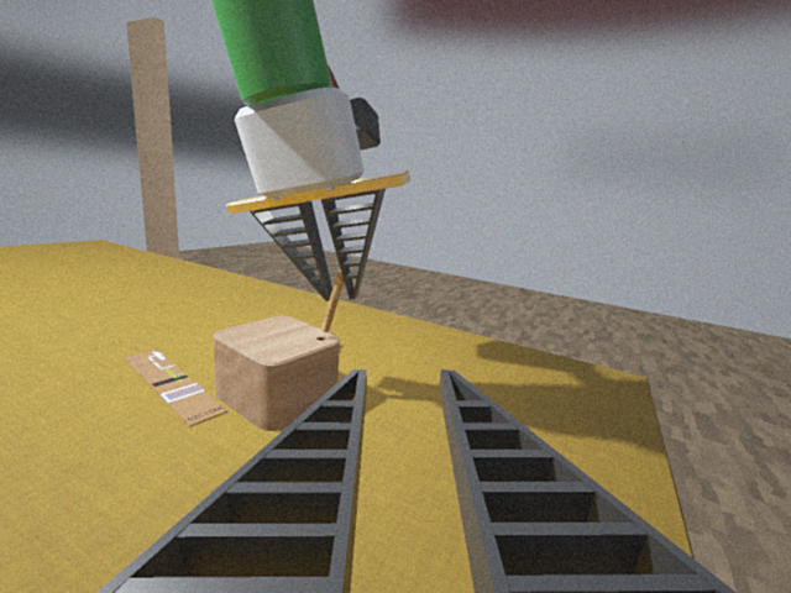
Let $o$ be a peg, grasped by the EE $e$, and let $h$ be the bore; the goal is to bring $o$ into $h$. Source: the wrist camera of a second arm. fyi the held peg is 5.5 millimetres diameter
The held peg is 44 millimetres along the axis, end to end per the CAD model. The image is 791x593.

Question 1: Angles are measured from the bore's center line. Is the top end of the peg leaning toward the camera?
Yes
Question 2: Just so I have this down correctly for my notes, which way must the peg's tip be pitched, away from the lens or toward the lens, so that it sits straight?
Toward
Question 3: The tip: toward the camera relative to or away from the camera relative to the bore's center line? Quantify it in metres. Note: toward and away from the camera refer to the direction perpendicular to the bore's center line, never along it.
0.0020 m away
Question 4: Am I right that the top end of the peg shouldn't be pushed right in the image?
Yes
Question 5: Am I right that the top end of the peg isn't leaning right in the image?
No
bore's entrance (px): (321, 338)
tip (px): (325, 330)
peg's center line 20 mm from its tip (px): (332, 304)
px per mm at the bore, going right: 1.5
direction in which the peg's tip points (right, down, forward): [-0.31, 0.88, 0.35]
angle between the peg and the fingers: 29.1°
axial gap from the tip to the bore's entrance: 0.0051 m
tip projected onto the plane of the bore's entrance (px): (324, 337)
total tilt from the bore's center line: 14.4°
